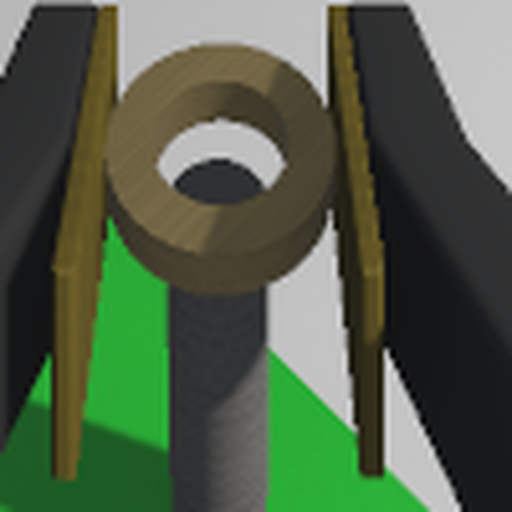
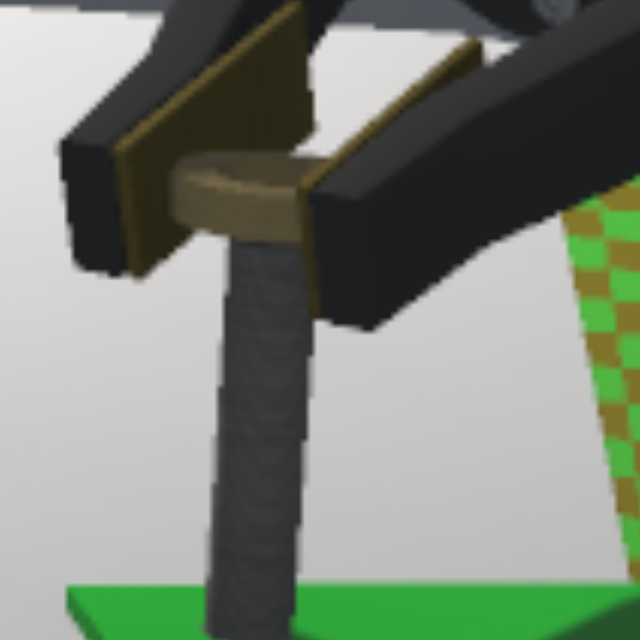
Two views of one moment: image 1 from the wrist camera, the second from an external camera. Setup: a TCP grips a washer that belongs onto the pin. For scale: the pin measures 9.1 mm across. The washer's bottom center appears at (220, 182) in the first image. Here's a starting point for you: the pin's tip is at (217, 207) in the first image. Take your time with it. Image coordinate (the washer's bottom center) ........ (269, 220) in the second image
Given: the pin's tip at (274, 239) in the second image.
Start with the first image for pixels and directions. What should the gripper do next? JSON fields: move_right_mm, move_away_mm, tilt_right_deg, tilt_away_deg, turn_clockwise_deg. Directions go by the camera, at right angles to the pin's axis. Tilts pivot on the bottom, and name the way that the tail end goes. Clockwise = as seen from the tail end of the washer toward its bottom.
{"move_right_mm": -0.3, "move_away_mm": -0.8, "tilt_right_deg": 0, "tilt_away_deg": 0, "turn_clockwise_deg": 0}
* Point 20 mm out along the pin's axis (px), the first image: (217, 24)
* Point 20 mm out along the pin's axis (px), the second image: (287, 37)
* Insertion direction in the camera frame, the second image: [-0.06, 0.93, 0.37]
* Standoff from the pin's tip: 2.0 mm
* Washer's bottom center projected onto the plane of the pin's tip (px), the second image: (268, 240)
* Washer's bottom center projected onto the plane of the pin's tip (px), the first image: (220, 199)
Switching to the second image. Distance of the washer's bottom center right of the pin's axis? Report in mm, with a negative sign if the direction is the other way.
-0.6
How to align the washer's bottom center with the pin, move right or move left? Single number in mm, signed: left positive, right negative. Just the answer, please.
-0.6
